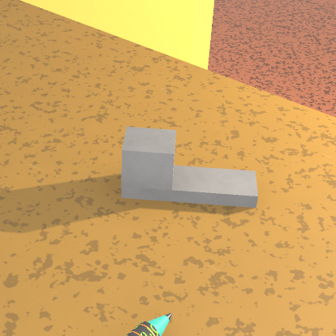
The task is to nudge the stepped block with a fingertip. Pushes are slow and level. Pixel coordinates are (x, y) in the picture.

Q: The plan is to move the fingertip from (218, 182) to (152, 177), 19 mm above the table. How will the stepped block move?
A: It slides, and turns clockwise by about 25° (seen from above).
